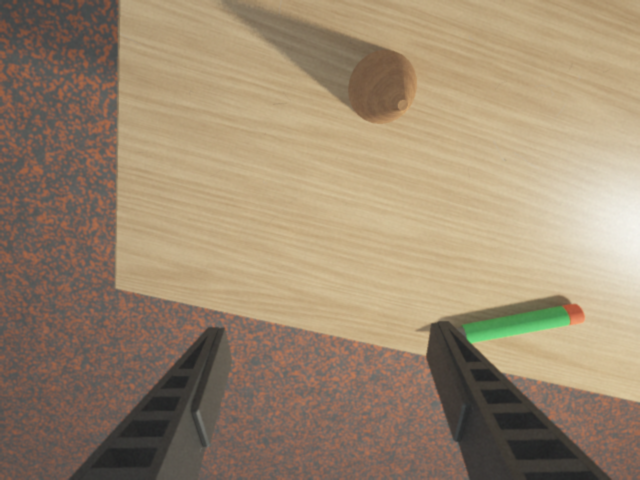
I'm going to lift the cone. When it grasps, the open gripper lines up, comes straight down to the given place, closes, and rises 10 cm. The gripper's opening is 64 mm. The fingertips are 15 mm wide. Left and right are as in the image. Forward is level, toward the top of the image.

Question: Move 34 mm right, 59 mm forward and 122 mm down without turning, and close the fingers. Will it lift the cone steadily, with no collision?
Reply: Yes.
